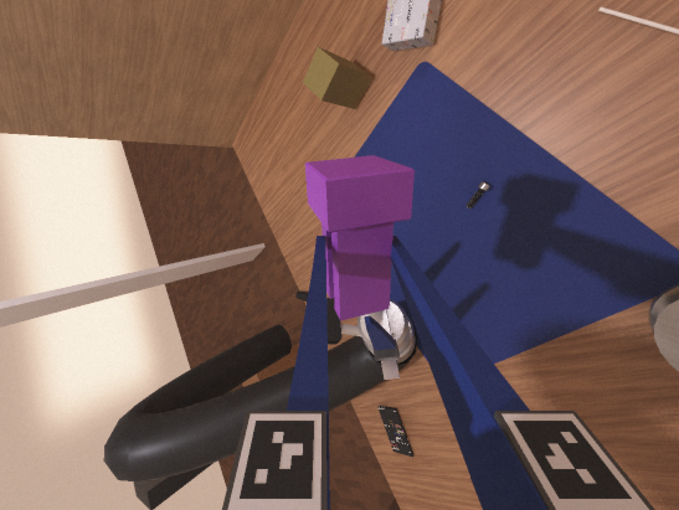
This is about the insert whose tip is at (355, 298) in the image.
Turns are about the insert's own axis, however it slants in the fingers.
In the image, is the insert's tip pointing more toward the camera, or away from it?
Away
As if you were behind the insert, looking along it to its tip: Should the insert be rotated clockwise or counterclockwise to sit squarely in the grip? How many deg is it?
16° clockwise
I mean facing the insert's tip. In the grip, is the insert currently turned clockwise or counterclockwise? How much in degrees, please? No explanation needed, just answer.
16° clockwise
